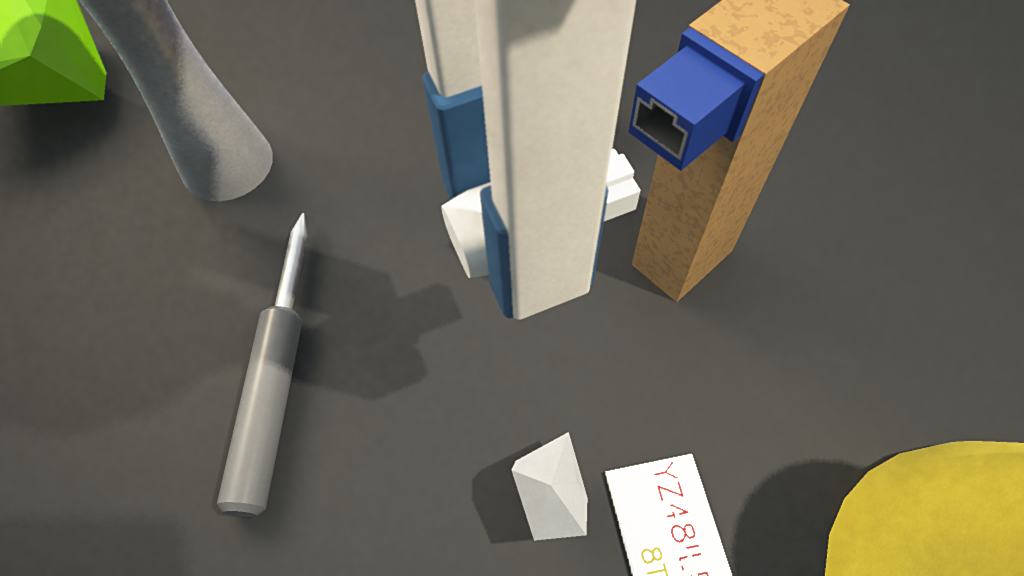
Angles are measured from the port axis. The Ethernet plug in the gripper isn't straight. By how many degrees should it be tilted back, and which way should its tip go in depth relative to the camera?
8.6°, tip away from the camera

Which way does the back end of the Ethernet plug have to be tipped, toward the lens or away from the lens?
Toward the lens

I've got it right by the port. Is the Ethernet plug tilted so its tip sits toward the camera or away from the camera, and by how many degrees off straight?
Tip toward the camera, 8.6°

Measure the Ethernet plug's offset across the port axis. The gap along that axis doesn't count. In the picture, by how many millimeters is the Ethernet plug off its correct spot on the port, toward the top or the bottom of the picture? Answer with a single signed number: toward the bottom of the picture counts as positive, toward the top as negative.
+3.8 mm

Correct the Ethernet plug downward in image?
No

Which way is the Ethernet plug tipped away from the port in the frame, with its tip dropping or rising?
dropping

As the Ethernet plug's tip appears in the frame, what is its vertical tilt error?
Tip tilted down

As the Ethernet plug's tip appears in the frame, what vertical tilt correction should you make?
Tip tilted up
